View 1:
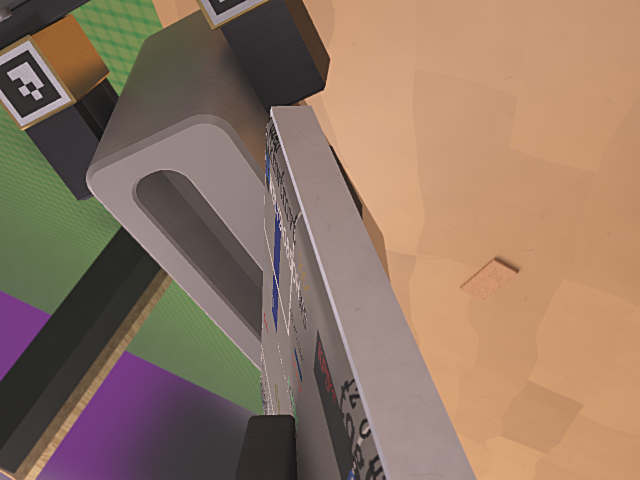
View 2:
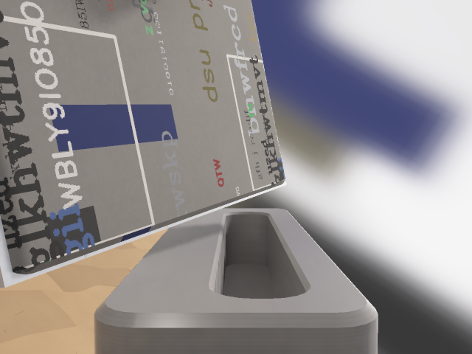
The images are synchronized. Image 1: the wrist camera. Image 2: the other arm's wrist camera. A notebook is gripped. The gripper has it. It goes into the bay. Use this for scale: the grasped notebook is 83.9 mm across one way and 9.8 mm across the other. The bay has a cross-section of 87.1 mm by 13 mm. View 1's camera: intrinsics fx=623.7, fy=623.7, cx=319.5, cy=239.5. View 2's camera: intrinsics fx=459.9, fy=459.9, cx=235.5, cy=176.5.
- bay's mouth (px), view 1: (254, 299)
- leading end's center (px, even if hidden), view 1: (283, 274)
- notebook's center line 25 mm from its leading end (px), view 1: (302, 354)
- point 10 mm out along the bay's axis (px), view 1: (252, 330)
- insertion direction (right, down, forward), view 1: [-0.02, -0.67, 0.74]
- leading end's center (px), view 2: (186, 217)
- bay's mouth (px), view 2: (250, 236)
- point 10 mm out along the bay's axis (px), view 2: (250, 192)
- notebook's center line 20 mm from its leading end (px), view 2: (166, 121)
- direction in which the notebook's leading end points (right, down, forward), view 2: [0.19, 0.98, 0.04]
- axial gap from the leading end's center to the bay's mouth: 6 mm
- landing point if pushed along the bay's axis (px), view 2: (186, 244)
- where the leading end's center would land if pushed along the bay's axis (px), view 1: (283, 258)
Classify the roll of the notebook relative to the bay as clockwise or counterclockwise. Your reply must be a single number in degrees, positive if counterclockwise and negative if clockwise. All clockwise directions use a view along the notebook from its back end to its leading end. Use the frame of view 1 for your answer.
-31
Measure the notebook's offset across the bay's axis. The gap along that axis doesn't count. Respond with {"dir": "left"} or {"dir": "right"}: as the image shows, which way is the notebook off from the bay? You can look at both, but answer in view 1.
{"dir": "right"}
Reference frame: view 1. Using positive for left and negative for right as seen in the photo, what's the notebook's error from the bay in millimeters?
-7 mm
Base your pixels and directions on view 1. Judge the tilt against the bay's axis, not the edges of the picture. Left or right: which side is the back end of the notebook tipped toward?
Right
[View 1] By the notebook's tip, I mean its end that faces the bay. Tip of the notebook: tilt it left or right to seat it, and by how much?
Right by 10°
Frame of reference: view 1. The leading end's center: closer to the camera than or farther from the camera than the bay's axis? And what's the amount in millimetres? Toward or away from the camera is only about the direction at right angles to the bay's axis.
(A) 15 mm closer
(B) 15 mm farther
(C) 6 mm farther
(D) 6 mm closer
A
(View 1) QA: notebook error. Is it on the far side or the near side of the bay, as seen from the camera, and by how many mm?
Near side, 15 mm
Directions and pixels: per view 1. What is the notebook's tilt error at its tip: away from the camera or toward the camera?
The tip is off by 6° away from the camera.
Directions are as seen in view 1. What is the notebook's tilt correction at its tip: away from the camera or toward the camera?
The tip needs 6° toward the camera.
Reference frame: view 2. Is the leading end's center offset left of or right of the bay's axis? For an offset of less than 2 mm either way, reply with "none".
left
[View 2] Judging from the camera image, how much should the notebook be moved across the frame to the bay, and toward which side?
14 mm toward the right
